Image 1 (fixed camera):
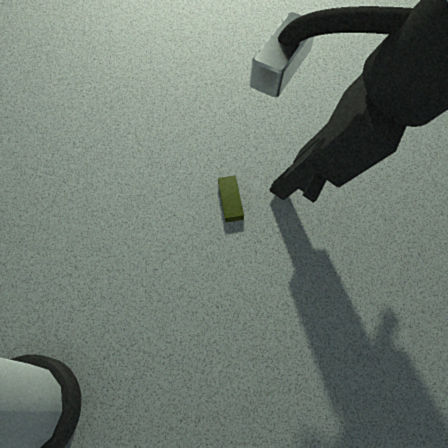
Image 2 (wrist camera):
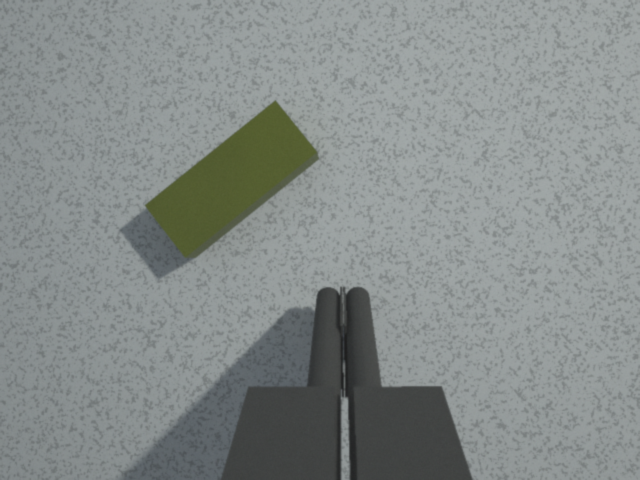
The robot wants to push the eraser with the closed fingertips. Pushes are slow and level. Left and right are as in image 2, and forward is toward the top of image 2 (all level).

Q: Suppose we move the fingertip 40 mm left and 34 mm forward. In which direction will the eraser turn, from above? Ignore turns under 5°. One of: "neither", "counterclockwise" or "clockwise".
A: clockwise
